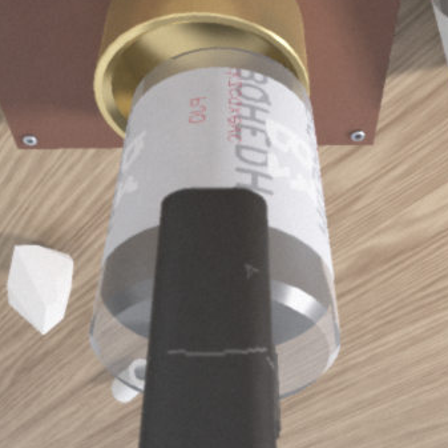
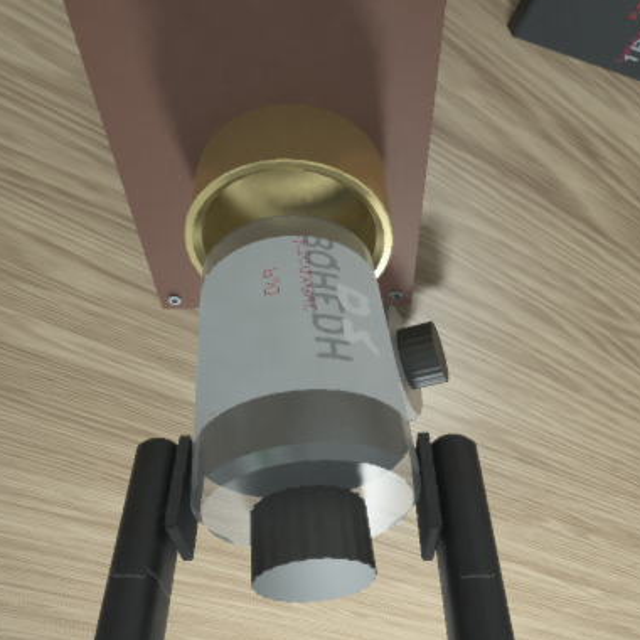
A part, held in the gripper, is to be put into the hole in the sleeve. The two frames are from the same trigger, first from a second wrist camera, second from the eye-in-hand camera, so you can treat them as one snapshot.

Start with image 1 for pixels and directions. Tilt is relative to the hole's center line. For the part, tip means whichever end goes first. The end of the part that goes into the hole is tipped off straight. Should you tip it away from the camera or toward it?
toward

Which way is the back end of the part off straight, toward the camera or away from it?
Toward the camera, by 6°.

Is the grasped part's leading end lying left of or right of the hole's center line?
right

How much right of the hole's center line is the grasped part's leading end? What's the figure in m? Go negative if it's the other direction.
0.005
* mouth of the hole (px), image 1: [201, 97]
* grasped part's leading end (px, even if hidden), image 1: [221, 114]
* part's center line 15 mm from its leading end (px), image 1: [219, 160]
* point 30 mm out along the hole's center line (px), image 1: [196, 201]
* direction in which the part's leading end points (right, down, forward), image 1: [0.03, -0.65, 0.76]
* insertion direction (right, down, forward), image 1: [0.02, -0.72, 0.70]
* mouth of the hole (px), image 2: [288, 246]
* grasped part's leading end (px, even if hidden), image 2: [287, 274]
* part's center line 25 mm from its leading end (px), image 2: [294, 355]
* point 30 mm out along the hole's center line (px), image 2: [283, 341]
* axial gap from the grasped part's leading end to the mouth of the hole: 0.005 m
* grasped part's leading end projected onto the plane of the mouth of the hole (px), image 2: [288, 259]
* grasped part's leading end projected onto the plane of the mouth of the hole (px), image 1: [221, 98]
